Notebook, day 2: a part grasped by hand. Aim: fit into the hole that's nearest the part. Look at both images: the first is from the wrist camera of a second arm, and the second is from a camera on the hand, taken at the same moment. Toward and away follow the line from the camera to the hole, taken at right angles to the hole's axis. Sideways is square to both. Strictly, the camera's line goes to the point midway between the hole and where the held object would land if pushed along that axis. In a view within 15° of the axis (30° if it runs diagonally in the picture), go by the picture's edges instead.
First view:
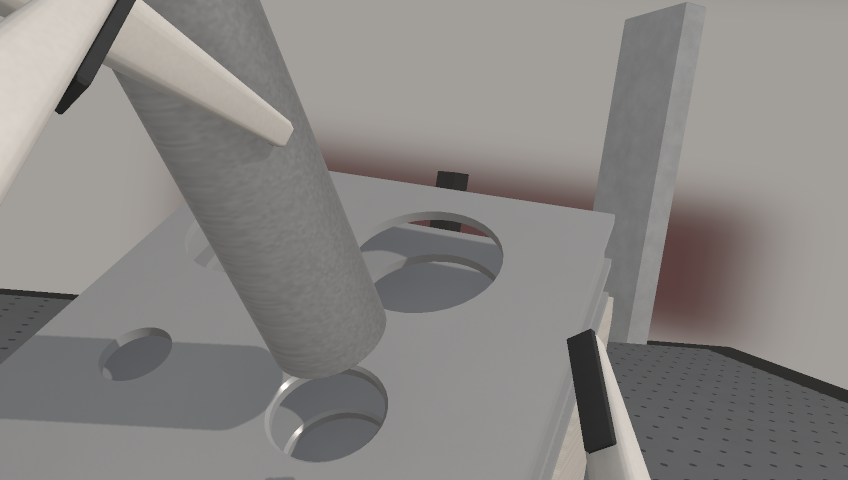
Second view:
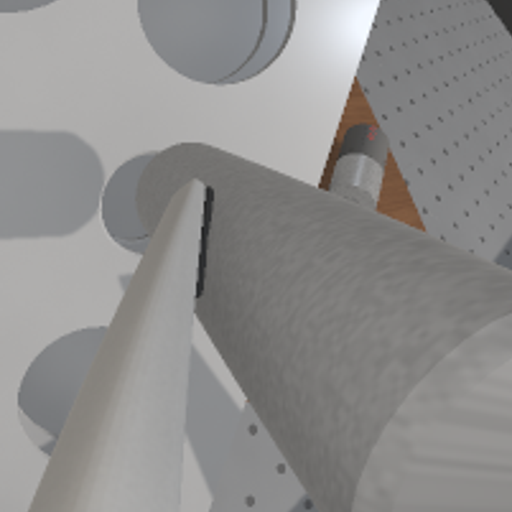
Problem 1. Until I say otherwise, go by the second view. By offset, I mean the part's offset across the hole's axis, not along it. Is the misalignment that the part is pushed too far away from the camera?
Yes

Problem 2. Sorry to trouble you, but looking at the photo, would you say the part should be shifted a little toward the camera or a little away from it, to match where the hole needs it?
toward

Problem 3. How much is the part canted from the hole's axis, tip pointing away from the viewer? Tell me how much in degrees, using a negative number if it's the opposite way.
8.0

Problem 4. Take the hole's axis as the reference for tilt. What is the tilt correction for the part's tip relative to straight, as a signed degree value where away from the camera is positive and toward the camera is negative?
-8.0°
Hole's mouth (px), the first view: (326, 409)
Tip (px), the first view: (332, 338)
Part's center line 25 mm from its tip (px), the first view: (296, 263)
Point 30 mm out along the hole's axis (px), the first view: (303, 327)
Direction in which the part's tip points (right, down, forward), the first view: [0.25, 0.77, 0.58]
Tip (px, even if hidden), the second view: (189, 196)
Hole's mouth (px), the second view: (152, 205)
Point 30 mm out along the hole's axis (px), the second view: (186, 225)
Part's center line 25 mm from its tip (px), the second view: (210, 214)
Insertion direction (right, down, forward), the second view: [-0.48, -0.29, 0.83]
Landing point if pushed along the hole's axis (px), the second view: (165, 185)
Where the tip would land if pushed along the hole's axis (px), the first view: (345, 392)
